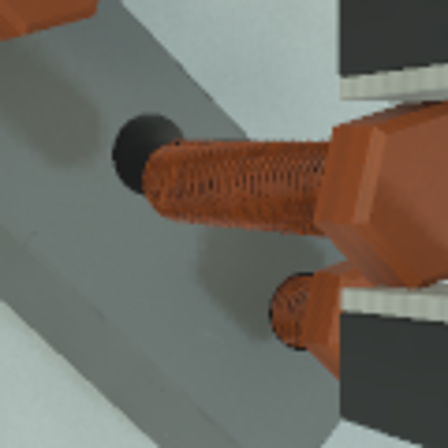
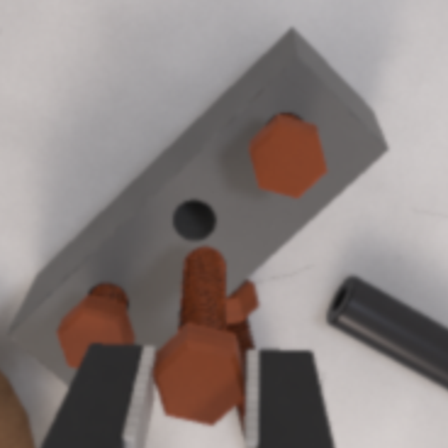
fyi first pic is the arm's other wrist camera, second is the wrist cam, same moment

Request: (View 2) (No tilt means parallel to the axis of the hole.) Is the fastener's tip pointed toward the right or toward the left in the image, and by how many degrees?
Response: Toward the left, 2°

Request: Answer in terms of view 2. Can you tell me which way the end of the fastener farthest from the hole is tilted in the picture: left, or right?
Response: Right

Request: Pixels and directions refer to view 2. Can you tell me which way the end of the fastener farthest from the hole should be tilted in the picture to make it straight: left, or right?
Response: Left

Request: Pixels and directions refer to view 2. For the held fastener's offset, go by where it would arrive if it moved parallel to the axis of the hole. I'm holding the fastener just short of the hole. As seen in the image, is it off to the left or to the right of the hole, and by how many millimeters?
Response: To the right, 3.3 mm

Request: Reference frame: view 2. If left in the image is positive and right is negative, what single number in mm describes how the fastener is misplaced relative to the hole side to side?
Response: -3.3 mm

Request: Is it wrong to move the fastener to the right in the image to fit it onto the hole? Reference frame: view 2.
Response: Yes

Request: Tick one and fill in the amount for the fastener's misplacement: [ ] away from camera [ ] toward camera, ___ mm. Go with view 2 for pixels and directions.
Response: Away from camera, 2.9 mm
